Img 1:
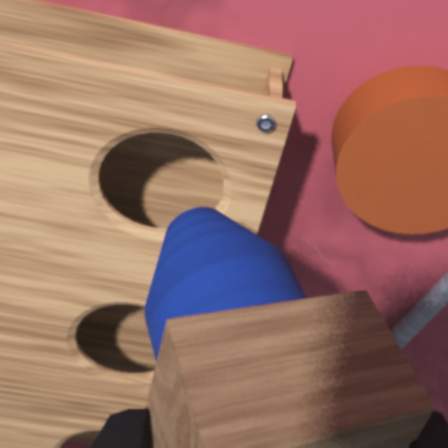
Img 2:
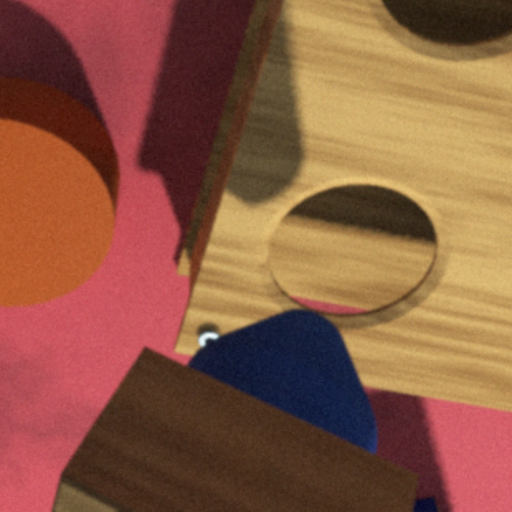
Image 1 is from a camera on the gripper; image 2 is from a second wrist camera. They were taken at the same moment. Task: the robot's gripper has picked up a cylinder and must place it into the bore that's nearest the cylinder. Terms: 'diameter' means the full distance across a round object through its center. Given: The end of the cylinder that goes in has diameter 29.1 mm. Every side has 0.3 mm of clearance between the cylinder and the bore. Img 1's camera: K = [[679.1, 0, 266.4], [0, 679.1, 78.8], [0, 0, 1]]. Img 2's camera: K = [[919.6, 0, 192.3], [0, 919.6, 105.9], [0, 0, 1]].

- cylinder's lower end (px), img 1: (195, 229)
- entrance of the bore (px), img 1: (160, 187)
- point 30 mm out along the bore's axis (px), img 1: (139, 283)
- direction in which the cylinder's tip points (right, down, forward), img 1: [-0.35, -0.55, 0.76]
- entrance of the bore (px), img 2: (353, 257)
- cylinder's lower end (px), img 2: (305, 343)
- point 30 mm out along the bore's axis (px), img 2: (384, 388)
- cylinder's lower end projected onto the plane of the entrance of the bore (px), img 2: (295, 270)
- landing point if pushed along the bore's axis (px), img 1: (202, 177)
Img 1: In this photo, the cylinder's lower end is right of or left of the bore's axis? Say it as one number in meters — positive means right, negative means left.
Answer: +0.009
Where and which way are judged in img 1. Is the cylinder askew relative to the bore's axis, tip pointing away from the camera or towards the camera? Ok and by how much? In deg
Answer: towards, 1.6°
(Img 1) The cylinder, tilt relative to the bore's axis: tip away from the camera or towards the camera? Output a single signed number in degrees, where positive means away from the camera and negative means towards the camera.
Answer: -1.6
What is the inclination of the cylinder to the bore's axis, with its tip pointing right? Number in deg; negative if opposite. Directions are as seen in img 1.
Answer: -21.3
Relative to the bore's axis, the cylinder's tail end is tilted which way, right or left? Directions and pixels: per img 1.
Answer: right
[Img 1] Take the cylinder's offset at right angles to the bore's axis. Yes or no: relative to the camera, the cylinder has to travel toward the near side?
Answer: No
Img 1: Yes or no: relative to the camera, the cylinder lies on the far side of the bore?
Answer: No
